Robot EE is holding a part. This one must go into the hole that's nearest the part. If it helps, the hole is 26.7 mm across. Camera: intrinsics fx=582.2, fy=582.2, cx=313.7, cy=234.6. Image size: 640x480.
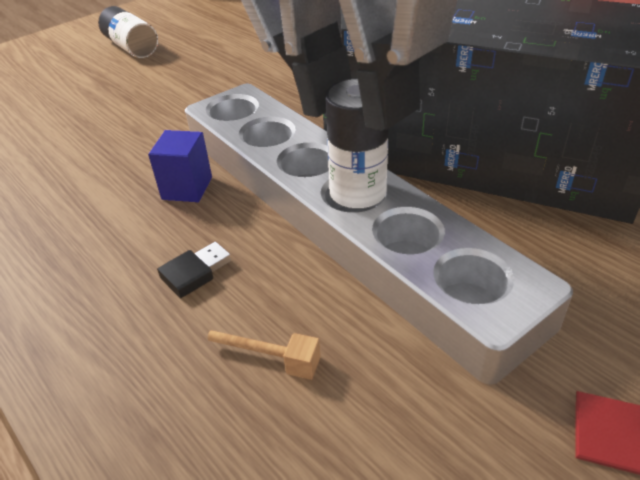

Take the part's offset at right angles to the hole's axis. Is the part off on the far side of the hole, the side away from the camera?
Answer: No
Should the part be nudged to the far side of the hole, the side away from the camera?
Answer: Yes
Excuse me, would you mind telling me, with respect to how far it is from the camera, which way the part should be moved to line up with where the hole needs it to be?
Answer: Farther from the camera
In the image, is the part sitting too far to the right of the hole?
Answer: Yes
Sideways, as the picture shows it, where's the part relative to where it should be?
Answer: Too far right
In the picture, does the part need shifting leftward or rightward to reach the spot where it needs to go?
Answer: It needs shifting leftward.
